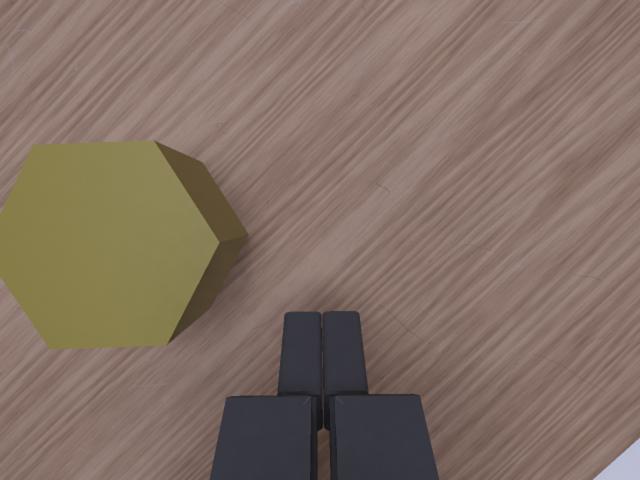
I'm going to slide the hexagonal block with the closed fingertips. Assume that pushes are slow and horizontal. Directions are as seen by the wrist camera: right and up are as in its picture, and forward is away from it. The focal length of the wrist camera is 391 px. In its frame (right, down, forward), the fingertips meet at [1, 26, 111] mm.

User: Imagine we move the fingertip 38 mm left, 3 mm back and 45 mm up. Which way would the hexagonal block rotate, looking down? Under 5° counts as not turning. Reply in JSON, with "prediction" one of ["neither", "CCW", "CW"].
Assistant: {"prediction": "CCW"}

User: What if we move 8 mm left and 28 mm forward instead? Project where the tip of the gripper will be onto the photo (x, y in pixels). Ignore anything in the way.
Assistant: [298, 312]

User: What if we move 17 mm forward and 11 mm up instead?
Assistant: [321, 285]

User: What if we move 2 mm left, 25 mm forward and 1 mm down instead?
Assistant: [316, 316]
